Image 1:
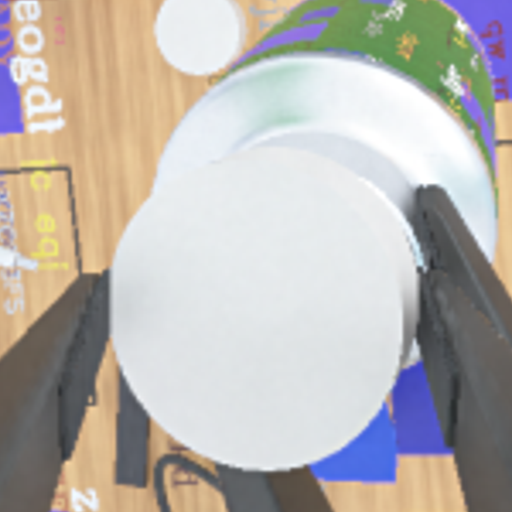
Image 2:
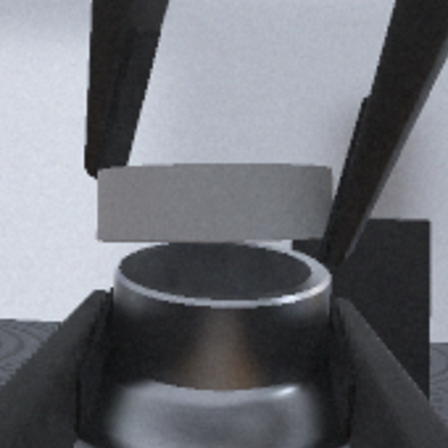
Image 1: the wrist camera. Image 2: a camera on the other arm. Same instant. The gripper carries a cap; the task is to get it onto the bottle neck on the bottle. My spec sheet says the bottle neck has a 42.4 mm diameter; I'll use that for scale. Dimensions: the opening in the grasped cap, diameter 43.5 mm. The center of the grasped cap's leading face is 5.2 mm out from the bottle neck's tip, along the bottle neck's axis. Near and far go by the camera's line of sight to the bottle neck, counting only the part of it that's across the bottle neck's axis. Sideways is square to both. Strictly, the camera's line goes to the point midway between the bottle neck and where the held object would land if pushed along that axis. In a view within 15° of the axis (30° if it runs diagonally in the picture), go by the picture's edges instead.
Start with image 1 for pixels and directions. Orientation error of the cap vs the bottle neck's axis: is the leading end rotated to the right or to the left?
Right

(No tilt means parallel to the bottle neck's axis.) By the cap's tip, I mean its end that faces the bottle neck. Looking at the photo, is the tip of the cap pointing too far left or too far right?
It's pointing too far right.

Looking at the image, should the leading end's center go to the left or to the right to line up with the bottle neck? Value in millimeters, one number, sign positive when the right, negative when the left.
2.3

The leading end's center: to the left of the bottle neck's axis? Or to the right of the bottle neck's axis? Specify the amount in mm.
2.3 mm left

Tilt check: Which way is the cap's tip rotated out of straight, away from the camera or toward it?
The tip is rotated 7.2° away from the camera.

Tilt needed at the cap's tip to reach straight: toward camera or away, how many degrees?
Toward, 7.2°
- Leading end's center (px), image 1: (279, 289)
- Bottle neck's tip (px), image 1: (298, 280)
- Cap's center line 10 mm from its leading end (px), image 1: (257, 308)
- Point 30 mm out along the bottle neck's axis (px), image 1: (256, 382)
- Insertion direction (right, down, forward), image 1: [0.11, -0.22, 0.97]
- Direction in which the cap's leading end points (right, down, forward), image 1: [0.23, -0.03, 0.97]
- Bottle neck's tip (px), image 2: (224, 266)
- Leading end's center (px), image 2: (217, 238)
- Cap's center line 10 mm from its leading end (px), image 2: (217, 187)
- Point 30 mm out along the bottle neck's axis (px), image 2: (232, 115)
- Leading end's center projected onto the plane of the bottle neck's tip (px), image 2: (215, 263)
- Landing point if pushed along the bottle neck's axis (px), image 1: (285, 274)

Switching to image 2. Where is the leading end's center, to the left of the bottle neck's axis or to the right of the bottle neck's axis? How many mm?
1.7 mm left

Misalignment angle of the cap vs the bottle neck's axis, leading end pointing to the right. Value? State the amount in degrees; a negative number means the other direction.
3.3
